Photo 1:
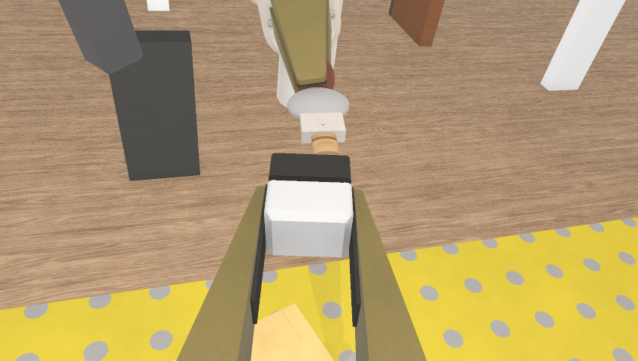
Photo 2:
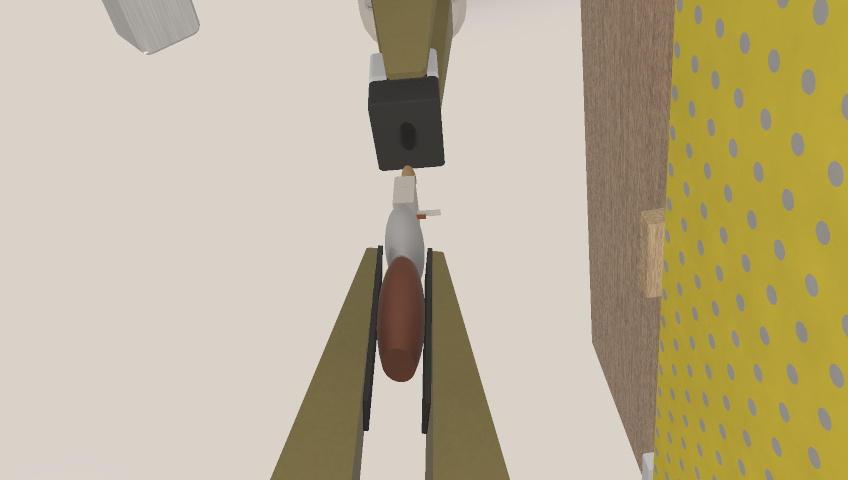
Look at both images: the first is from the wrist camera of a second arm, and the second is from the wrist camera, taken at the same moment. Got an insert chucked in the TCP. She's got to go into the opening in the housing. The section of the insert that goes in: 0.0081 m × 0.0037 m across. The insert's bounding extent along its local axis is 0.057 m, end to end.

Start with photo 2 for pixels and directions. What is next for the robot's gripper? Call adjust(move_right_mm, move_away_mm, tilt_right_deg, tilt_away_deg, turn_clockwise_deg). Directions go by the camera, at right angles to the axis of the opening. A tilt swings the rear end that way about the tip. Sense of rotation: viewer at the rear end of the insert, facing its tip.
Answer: adjust(0.0, -4.9, 3, 6, 0)
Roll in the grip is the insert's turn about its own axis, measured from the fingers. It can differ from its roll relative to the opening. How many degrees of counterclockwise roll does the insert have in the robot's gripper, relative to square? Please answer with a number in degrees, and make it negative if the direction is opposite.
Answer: +8.3
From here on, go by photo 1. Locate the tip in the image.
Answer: (326, 155)
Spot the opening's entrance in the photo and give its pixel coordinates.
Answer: (310, 176)
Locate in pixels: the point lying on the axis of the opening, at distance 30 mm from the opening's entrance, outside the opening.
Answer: (312, 116)
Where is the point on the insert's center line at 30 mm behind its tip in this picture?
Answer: (317, 98)
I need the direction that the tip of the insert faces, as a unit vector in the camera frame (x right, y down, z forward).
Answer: [0.10, 0.71, -0.70]
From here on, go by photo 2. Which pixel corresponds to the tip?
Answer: (409, 177)
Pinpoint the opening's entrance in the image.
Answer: (408, 137)
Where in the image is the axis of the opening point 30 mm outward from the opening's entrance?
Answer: (409, 224)
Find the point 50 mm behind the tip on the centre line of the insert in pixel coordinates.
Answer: (400, 336)
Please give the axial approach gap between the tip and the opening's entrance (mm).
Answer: 9.6 mm
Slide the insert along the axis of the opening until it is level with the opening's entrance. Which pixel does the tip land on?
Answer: (408, 152)
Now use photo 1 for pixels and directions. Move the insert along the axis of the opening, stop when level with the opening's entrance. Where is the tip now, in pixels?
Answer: (326, 176)
